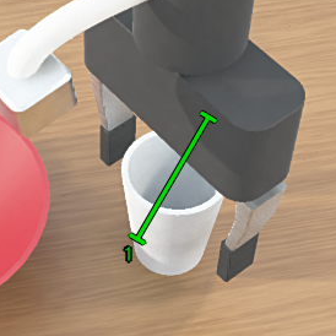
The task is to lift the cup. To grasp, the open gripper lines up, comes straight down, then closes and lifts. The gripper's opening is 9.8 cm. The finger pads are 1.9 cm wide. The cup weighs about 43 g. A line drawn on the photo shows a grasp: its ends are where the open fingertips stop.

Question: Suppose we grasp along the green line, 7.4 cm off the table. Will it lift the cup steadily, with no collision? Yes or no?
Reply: Yes
